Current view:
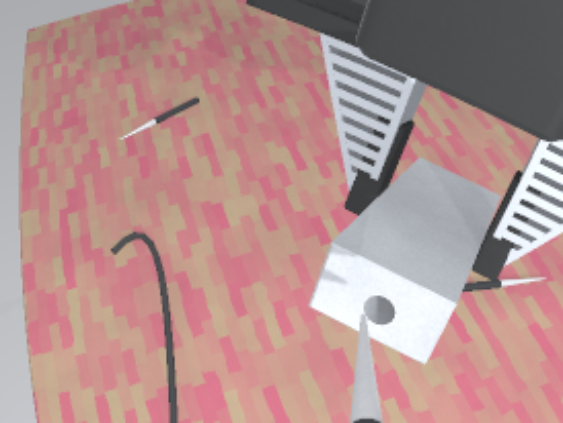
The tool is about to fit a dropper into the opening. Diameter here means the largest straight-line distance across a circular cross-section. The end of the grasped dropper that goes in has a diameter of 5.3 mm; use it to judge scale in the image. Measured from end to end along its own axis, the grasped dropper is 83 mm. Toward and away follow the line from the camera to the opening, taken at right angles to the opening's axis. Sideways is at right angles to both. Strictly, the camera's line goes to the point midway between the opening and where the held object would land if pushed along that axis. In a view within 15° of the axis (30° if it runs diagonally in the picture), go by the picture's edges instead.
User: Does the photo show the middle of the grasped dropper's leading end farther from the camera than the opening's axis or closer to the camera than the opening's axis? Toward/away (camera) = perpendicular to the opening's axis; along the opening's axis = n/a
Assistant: Closer
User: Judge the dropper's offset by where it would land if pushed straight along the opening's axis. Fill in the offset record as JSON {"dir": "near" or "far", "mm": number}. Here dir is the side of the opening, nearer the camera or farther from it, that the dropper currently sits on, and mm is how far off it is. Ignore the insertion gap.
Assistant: {"dir": "near", "mm": 4}
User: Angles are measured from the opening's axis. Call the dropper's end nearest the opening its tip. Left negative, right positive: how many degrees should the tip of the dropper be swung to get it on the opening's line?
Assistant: 17°
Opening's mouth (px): (379, 310)
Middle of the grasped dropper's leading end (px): (363, 316)
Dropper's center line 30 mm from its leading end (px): (365, 406)
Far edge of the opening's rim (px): (371, 321)
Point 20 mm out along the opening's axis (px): (348, 356)
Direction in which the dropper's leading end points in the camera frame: [-0.06, -0.38, 0.92]
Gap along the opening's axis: 12 mm
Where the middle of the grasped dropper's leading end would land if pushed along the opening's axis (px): (380, 291)
